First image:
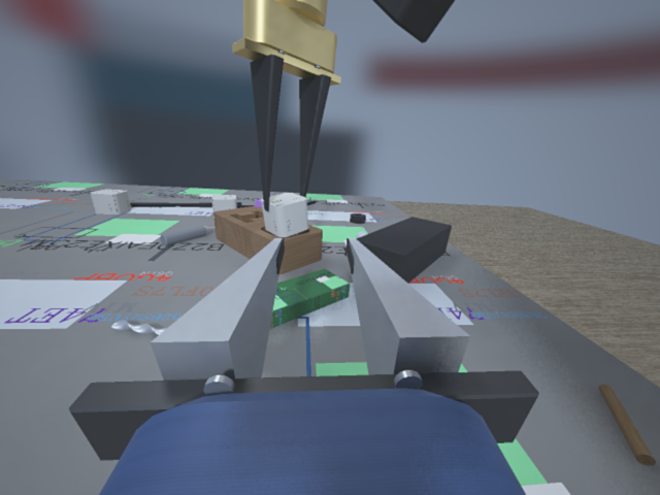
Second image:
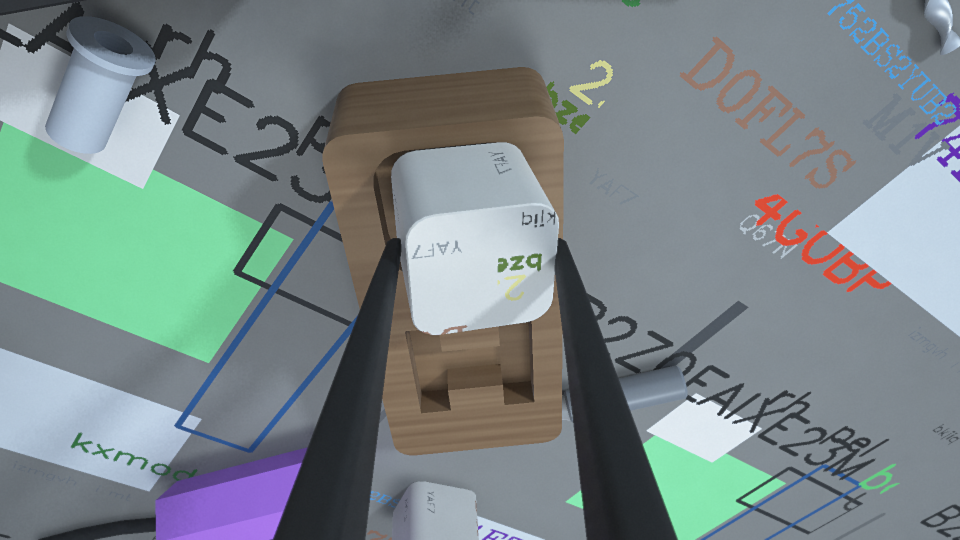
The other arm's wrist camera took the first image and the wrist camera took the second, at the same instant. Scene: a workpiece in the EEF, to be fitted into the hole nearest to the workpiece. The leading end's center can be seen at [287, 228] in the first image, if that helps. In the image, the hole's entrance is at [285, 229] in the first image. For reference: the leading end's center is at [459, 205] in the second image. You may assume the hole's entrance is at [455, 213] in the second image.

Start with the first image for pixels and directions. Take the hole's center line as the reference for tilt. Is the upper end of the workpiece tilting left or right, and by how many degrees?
Left, 6 degrees
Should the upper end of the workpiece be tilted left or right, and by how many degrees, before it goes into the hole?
Right, 6 degrees
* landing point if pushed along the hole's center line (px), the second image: [459, 199]
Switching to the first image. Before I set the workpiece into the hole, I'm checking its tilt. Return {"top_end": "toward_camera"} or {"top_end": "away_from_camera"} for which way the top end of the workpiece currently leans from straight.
{"top_end": "toward_camera"}
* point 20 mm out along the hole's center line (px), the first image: [285, 209]
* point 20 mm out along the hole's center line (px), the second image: [458, 259]
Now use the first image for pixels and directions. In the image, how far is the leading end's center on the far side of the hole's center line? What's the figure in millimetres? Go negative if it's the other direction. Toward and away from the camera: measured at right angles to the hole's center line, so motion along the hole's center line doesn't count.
-4.3
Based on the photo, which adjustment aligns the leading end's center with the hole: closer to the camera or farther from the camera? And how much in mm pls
farther, 4.3 mm
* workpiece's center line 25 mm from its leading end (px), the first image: [284, 203]
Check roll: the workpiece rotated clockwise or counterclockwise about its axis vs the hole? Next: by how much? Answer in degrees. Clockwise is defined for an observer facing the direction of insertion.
clockwise, 4°
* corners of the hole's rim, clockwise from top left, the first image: [256, 228], [289, 221], [314, 231], [281, 239]
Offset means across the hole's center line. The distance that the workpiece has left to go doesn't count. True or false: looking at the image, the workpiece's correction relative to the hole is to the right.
False
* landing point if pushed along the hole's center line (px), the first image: [287, 231]
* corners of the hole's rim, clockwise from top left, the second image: [366, 154], [527, 138], [531, 265], [392, 279]
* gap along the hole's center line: 2.7 mm
